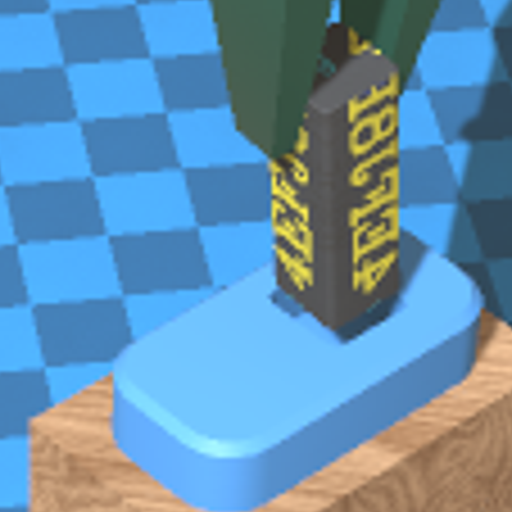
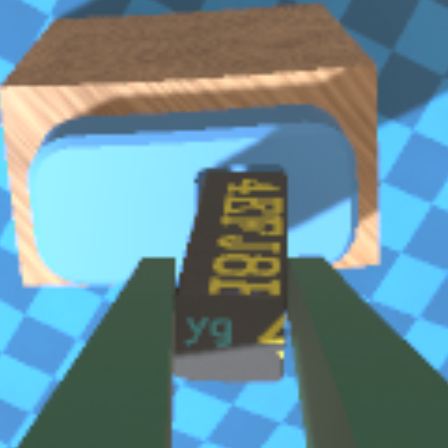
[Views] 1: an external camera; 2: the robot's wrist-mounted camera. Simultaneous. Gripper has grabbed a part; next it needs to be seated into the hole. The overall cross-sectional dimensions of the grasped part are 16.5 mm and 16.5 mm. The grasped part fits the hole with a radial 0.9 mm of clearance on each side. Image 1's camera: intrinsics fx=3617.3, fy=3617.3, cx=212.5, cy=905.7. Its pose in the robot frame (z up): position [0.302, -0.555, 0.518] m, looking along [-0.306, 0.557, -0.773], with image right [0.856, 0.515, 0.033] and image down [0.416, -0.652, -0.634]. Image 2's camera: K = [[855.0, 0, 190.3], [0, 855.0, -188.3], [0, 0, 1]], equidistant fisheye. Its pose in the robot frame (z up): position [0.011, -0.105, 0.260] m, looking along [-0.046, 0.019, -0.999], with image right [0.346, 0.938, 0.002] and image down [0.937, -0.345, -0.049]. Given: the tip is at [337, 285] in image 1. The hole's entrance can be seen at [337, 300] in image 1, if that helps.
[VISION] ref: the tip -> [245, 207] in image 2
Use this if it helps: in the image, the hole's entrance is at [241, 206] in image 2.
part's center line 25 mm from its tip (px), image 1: [334, 180]
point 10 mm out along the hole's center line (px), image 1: [341, 256]
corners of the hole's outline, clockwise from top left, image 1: [264, 296], [339, 252], [411, 304], [335, 350]
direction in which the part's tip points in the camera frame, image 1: [0.05, 0.58, 0.82]
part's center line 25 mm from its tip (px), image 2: [238, 263]
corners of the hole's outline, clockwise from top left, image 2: [194, 168], [285, 162], [288, 241], [199, 248]
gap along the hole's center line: 2.6 mm
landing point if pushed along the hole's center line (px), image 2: [244, 202]
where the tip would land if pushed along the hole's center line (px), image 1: [336, 296]
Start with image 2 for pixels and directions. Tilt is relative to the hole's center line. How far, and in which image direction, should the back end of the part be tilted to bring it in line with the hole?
6° to the right
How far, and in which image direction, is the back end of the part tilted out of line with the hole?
6° to the left
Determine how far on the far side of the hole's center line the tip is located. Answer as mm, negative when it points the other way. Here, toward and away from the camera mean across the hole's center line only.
-0.8
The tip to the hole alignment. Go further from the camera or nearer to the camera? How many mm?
0.8 mm further
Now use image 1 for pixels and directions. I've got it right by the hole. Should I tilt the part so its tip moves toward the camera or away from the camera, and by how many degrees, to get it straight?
Tip toward the camera, 5°
